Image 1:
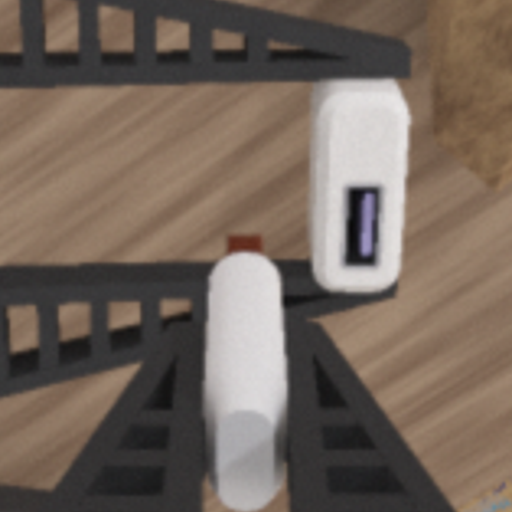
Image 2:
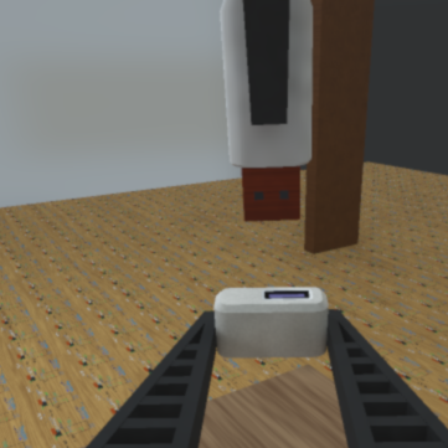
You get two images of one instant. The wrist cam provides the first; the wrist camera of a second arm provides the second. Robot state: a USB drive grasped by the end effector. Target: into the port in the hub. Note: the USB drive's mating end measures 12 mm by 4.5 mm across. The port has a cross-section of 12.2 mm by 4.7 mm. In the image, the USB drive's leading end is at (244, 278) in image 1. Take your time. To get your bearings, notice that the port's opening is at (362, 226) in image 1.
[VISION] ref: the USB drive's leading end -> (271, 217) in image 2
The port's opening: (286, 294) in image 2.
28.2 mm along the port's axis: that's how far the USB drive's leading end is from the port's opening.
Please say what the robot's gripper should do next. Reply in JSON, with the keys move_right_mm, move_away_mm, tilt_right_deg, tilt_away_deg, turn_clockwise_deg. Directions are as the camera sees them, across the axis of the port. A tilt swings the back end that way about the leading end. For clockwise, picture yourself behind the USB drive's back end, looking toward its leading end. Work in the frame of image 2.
{"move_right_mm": 3.6, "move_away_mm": 17.9, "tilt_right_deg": 1, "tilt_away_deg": 1, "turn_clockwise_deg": 1}

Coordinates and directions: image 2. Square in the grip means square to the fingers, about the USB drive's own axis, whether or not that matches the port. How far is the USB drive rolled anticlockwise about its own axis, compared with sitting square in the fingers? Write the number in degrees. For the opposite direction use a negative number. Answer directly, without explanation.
0
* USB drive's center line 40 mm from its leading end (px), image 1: (245, 433)
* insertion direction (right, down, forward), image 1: [0.00, -0.41, 0.91]
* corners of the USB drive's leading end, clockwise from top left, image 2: (244, 215), (298, 213), (300, 220), (244, 222)
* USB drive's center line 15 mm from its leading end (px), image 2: (270, 147)
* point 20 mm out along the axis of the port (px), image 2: (287, 225)
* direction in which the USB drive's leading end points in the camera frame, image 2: [0.04, 0.88, 0.48]
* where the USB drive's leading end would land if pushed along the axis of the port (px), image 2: (273, 328)
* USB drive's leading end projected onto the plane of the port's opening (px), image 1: (241, 201)
